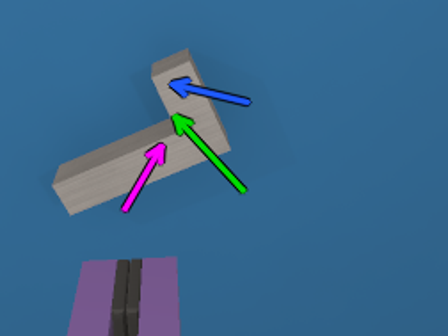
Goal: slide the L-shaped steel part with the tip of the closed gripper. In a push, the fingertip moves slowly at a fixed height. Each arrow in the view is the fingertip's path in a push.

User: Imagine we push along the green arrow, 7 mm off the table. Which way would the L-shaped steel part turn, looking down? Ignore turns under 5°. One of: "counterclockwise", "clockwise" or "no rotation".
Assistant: counterclockwise
